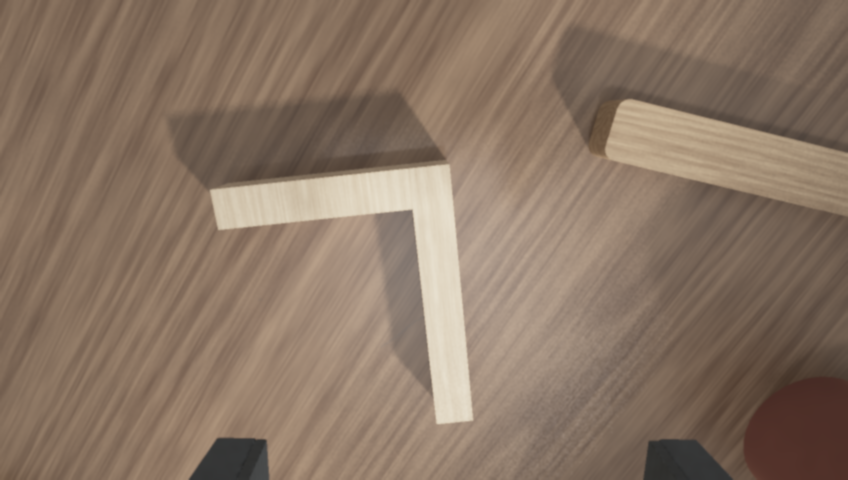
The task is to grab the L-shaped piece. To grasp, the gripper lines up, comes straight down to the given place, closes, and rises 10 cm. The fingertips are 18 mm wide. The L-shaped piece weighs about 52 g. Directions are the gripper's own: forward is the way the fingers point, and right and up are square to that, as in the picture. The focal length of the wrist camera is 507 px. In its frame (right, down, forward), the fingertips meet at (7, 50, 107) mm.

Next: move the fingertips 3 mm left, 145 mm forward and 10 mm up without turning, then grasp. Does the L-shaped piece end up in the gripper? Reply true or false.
true

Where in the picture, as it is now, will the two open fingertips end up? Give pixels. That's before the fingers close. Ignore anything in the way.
(345, 249) and (508, 251)
